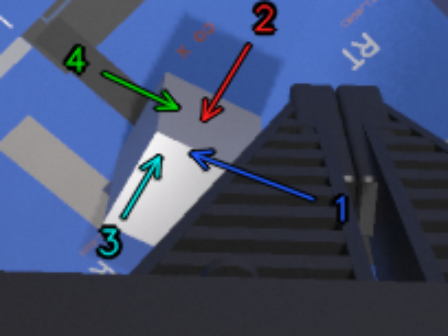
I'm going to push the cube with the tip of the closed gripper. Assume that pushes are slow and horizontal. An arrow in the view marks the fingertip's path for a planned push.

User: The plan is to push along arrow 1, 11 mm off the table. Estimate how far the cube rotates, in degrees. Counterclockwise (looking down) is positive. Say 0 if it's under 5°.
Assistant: 0
